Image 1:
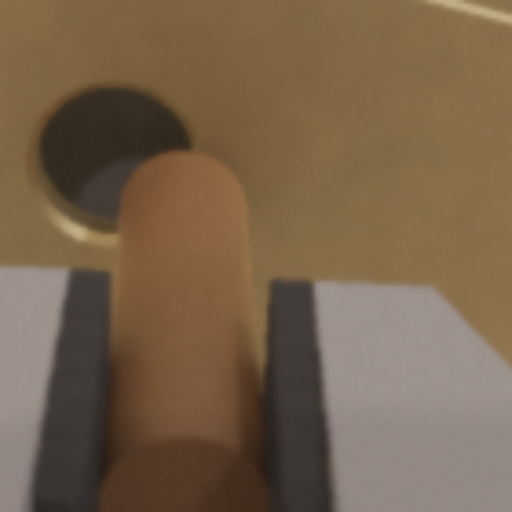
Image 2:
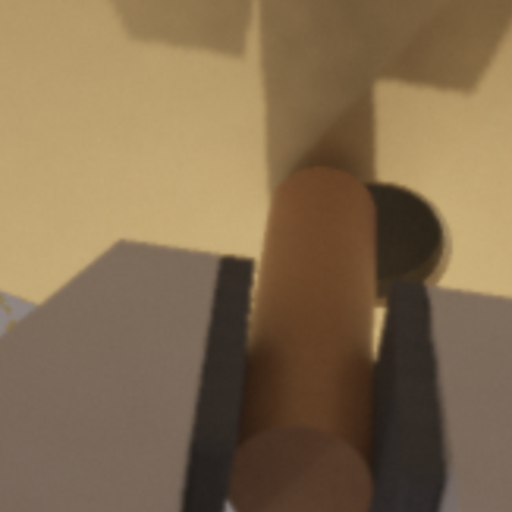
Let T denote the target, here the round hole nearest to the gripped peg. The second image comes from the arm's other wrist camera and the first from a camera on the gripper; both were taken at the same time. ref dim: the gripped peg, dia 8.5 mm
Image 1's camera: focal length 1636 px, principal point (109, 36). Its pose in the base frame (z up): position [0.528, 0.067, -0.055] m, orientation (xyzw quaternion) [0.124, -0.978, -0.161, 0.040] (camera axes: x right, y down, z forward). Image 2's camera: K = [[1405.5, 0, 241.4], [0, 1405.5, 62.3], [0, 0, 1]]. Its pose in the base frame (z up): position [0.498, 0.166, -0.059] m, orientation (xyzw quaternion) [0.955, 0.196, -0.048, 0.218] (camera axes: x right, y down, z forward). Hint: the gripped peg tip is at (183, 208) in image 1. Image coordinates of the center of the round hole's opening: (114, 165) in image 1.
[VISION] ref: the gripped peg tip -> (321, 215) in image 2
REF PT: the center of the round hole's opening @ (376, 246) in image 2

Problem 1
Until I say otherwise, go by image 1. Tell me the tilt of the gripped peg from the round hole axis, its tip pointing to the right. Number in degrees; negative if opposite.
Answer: -1
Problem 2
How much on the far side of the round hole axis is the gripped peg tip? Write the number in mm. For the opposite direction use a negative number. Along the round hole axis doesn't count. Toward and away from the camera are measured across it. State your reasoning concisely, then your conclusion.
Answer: Image 1: tip at (183, 208), round hole at (114, 165)
Image 2: tip at (321, 215), round hole at (376, 246)
Let g be the gap along the axis, d the offset away from image 1's camera, and s the offset to the right in image 1
s ≈ 4.9 mm
In image 1 it looks 2.2 mm out along the axis: 0.38 g + 0.92 d - 0.05 s = 2.2
In image 2 it looks -2.4 mm out along the axis: 0.55 g - 0.82 d - 0.17 s = -2.4
Solving: g = 0.7 mm, d = 2.4 mm
=> +2.4
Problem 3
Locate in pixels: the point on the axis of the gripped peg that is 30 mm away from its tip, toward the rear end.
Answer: (184, 477)
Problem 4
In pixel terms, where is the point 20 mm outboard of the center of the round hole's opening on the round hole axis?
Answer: (96, 299)
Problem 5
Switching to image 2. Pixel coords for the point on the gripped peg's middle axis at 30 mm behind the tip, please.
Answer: (300, 457)
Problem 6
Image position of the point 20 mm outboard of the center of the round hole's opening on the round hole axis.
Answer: (375, 409)
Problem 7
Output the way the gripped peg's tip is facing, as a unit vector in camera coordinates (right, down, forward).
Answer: [0.09, -0.38, 0.92]
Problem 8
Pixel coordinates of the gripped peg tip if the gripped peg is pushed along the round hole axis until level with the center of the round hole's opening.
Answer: (322, 209)
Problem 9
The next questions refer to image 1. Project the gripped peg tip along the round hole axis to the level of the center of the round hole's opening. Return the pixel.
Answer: (183, 203)
